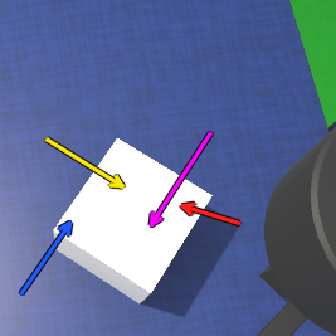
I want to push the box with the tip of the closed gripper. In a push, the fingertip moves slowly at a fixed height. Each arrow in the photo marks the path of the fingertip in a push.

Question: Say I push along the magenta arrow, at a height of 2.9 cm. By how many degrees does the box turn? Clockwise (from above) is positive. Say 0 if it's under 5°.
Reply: 21
